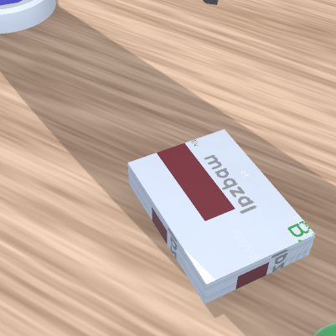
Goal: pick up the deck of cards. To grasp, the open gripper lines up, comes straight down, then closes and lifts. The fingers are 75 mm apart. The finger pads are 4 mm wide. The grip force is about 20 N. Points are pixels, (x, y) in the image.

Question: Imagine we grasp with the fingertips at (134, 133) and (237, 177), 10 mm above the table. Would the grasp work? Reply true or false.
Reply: false
